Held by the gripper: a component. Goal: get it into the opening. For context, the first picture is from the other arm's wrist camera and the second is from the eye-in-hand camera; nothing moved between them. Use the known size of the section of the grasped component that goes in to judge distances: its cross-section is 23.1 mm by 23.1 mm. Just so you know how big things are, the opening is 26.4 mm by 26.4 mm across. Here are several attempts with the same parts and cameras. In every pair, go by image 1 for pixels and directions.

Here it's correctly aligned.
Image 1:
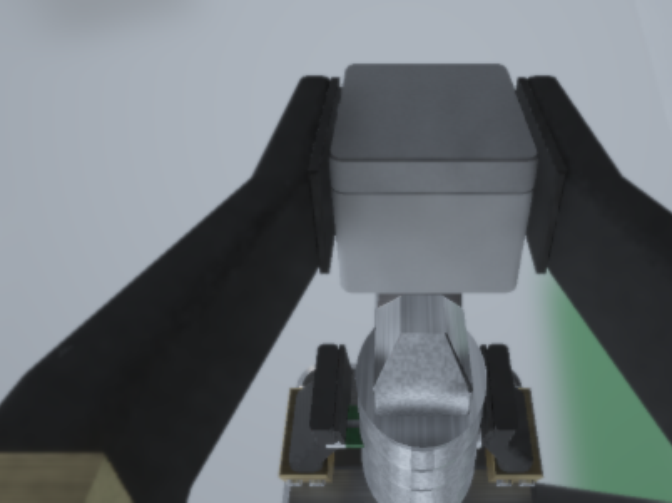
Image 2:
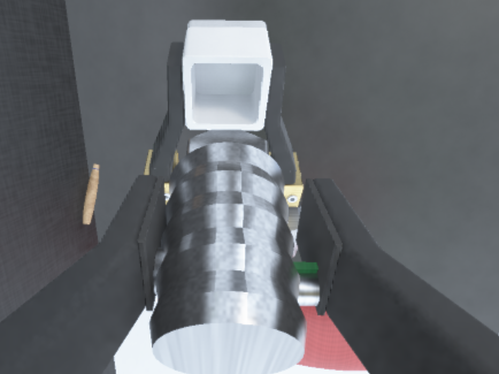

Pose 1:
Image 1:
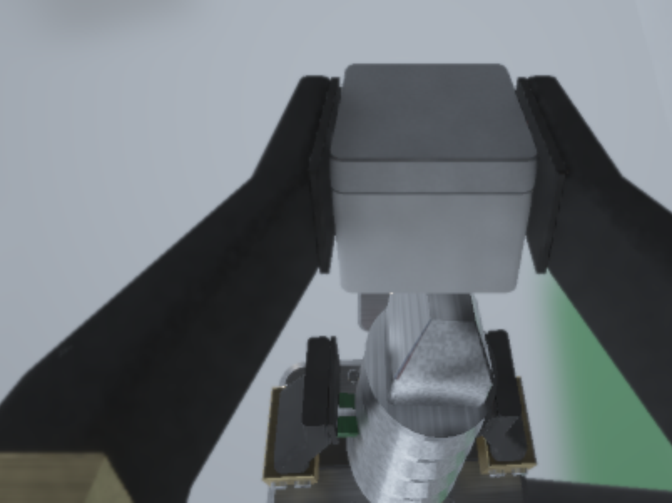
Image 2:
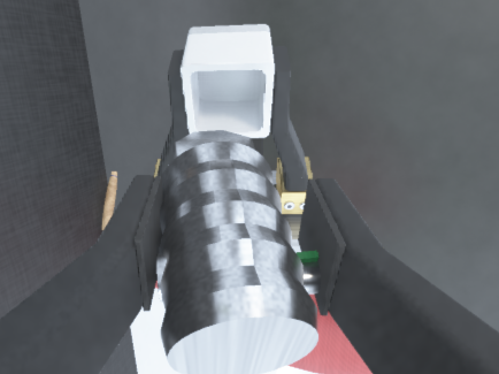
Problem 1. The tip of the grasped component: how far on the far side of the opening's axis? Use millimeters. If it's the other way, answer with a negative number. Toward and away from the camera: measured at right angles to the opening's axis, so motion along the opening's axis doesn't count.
0
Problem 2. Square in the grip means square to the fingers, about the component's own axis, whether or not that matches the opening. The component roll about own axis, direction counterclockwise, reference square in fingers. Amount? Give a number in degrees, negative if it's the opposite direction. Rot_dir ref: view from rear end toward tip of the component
0
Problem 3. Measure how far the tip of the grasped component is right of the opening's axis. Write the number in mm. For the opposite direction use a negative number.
6
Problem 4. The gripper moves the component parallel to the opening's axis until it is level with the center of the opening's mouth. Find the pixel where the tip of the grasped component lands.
(455, 232)

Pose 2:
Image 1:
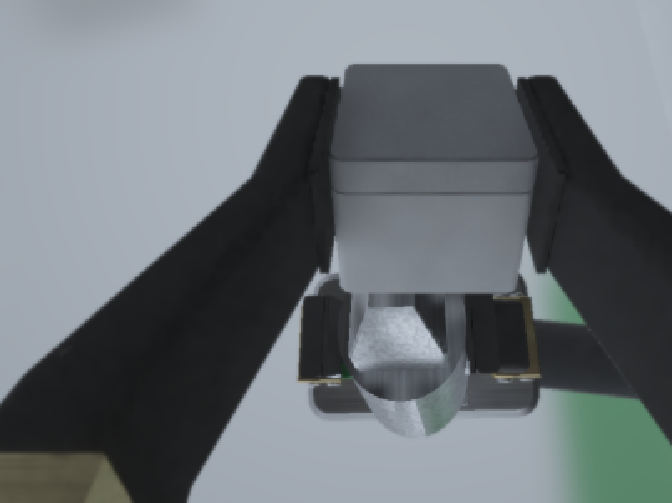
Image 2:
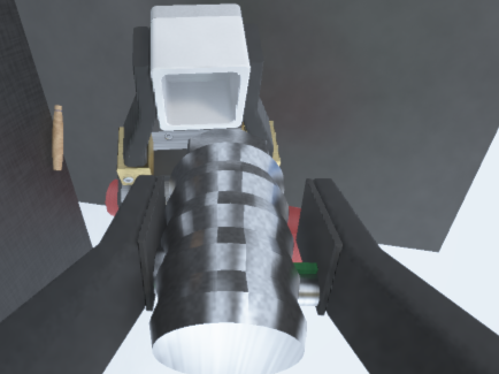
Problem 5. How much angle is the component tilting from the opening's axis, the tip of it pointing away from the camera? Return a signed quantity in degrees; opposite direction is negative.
-15
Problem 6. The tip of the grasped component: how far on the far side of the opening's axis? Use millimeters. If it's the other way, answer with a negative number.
1
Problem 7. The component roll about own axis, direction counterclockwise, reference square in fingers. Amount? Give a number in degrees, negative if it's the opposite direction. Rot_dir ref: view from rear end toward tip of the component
-1
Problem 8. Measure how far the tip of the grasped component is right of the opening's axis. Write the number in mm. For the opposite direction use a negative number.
-7
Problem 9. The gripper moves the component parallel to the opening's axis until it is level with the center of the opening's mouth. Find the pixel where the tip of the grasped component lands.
(390, 225)

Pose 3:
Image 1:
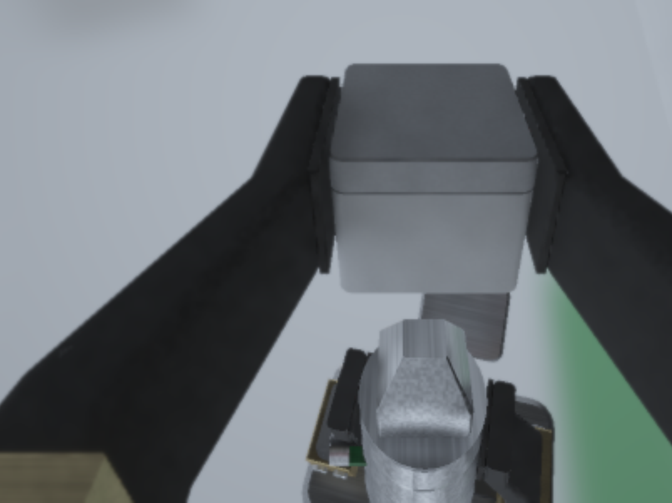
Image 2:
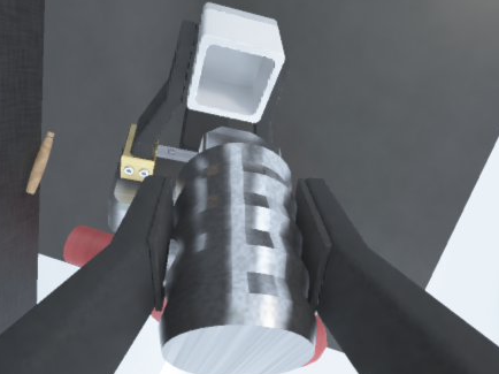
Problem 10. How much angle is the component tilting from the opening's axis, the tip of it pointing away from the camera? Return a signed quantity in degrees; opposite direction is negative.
0
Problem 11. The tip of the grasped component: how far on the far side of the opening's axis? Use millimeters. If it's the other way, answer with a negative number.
-1
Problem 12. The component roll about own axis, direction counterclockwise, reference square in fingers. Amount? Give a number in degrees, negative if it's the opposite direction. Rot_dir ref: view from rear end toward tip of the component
-13
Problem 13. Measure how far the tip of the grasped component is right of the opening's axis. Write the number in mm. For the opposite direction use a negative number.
1
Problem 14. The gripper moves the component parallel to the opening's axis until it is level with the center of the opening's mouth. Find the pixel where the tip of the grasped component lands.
(428, 232)

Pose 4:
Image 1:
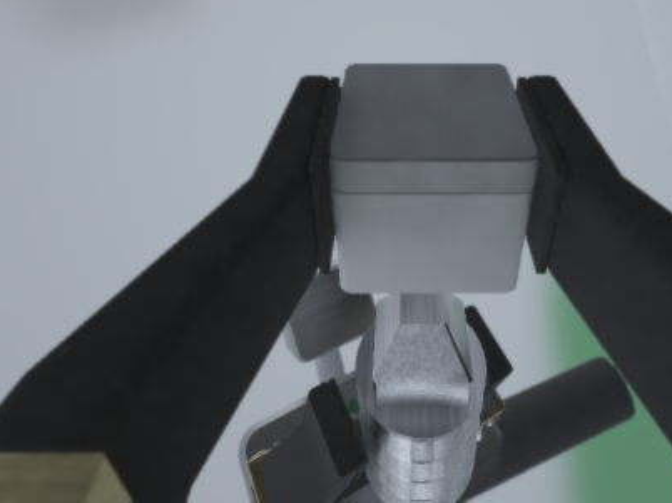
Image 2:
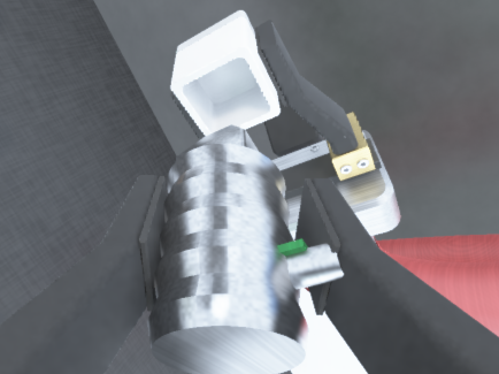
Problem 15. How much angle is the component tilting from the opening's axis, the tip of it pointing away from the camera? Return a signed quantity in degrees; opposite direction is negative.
0
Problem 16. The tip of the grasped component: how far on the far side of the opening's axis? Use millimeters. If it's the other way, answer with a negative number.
1
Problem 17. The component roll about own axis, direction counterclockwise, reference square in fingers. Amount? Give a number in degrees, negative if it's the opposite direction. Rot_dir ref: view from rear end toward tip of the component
30
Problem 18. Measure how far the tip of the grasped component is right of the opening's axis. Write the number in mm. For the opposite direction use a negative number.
0
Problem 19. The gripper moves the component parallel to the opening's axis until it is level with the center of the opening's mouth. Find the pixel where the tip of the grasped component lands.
(424, 224)
